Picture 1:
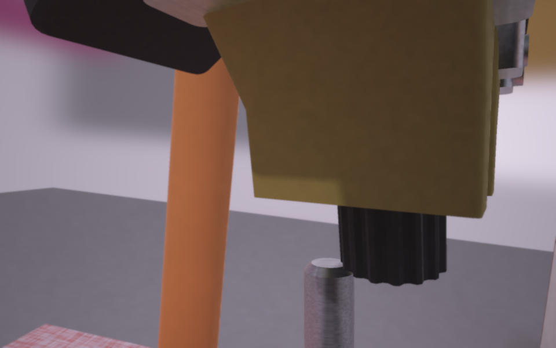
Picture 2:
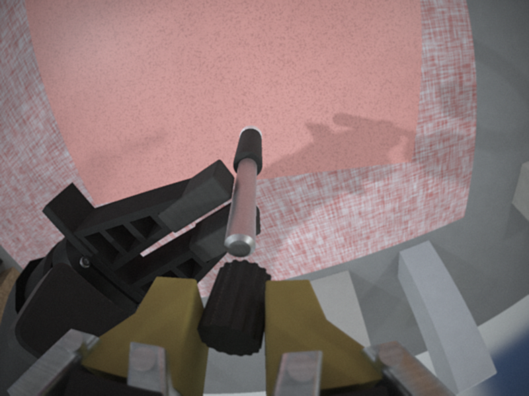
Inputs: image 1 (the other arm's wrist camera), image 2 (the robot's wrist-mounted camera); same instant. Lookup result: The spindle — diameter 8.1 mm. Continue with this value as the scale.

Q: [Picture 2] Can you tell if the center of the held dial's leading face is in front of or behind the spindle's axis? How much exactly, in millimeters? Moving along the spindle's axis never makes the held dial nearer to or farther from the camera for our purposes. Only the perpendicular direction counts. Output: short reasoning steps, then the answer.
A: Picture 2: leading end at [245, 278], spindle at [239, 249]
Picture 1: leading end at [391, 261], spindle at [328, 262]
Let g be the gap along the axis, d the offset away from picture 2's camera, and s the offset to the right in picture 2
s ≈ 2.0 mm
In picture 2 it looks 8.1 mm out along the axis: 0.66 g + 0.75 d - 0.02 s = 8.1
In picture 1 it looks 0.5 mm out along the axis: 0.96 g - 0.14 d + 0.23 s = 0.5
Solving: g = 1.4 mm, d = 9.6 mm
Answer: behind, 9.6 mm
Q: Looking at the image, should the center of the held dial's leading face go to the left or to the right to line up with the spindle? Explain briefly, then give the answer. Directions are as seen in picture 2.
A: Leading end at [245, 278], spindle at [239, 249]
Gap along the axis ≈ 1.4 mm
Pushed straight on, it lands at [245, 275]
Its miss has a component of 7.5 px to the right
Scale that way ≈ 3.79 px/mm
Offset = 7.5 / 3.79 = 2.0 mm
Answer: left
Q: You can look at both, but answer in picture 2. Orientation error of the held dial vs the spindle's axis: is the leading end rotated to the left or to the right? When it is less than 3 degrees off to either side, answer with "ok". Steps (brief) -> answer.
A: Leading end at [245, 278]
10 mm back along its center line: [237, 308]
If it were straight, that would be at [243, 308]
The difference has a component of 6.5 px to the left
At about 4.09 px/mm, that's 6.5 / 4.09 = 1.6 mm
Its back end leans asin(1.6 / 10) = 9° that way, so its leading end points to the right
Answer: right
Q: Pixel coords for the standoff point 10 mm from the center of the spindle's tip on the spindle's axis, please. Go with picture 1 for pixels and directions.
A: [328, 201]
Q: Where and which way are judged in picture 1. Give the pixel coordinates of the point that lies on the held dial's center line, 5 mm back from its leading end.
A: [390, 229]
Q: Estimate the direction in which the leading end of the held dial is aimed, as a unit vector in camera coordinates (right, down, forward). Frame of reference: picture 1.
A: [0.09, 0.98, 0.16]
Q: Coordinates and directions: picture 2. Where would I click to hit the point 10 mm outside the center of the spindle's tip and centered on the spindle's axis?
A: [237, 278]
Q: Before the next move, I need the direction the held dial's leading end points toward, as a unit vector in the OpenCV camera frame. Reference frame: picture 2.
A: [0.14, -0.50, 0.86]
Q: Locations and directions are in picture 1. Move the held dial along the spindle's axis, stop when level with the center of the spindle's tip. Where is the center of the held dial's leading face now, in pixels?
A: [391, 270]
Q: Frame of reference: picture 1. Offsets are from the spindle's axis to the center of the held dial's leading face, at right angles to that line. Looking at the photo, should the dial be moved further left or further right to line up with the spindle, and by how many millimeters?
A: Further left, 9.5 mm
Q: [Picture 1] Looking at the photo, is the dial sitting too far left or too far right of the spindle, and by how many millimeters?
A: Too far right, 9.5 mm
